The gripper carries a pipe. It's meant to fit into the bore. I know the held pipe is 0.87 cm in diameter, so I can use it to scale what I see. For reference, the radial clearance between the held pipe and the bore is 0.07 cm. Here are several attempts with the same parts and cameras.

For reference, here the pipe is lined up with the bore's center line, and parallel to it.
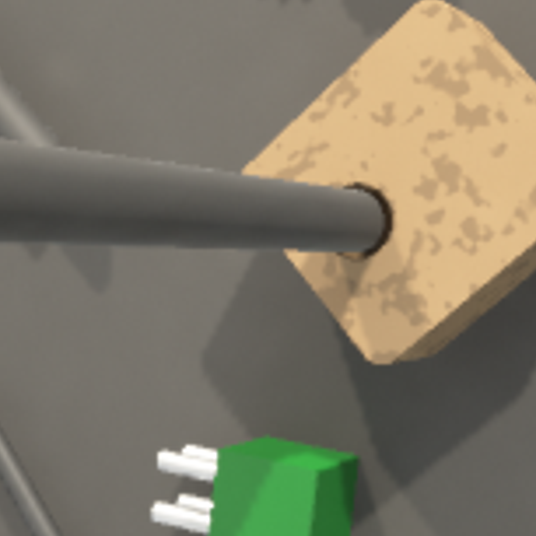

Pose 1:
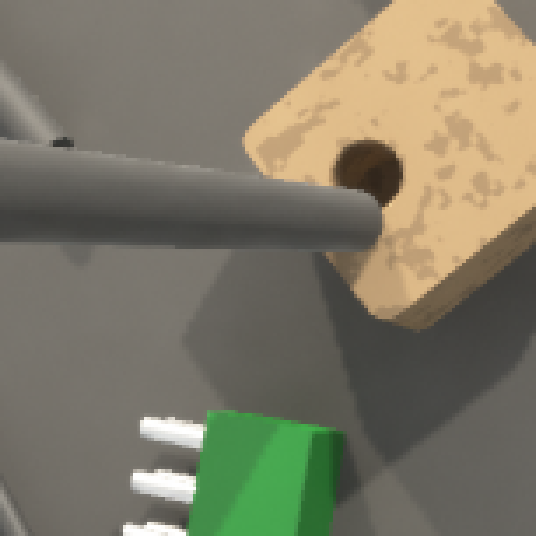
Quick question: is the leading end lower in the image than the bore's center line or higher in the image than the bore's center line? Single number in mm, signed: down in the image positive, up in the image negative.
6.2
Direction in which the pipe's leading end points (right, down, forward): [0.48, 0.02, 0.88]
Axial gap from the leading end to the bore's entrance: 0.8 mm

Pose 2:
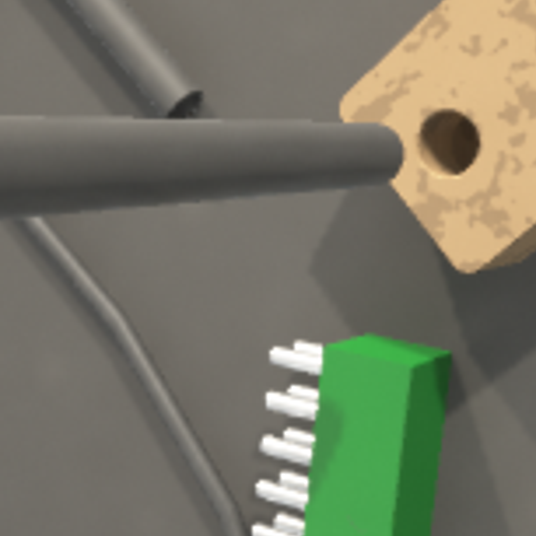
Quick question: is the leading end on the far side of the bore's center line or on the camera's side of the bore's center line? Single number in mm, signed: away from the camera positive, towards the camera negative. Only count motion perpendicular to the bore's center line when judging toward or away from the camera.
-0.6
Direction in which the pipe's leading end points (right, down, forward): [0.51, -0.06, 0.86]
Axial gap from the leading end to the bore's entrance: 26.7 mm

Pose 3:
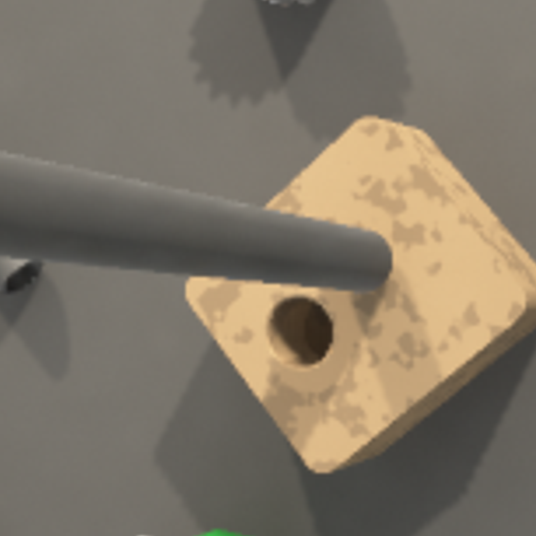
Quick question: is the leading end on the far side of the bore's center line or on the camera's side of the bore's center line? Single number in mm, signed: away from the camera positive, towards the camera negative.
-11.0
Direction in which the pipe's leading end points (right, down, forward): [0.49, 0.08, 0.87]
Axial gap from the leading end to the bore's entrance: 2.2 mm
